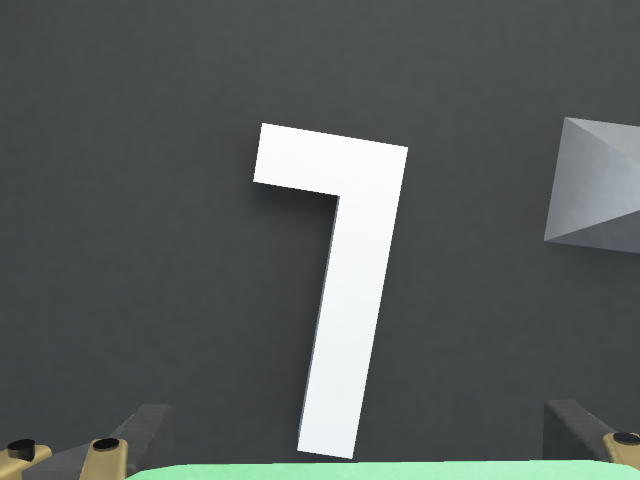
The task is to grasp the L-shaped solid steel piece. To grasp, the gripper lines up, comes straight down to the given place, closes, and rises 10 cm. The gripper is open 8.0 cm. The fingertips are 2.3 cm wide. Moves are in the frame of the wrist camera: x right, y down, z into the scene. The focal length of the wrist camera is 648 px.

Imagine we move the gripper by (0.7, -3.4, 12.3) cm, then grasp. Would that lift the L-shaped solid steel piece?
Yes.

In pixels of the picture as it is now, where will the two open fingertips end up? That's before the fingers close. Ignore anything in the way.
(260, 275) and (456, 273)
